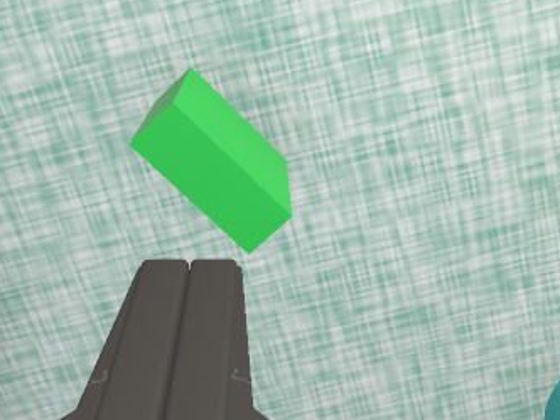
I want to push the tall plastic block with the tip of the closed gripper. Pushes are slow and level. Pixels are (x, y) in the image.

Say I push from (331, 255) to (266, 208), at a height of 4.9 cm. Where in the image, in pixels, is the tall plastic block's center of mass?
(217, 153)

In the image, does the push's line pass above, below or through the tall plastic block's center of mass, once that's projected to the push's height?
Through it

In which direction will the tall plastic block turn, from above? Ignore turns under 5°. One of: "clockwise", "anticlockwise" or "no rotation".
no rotation
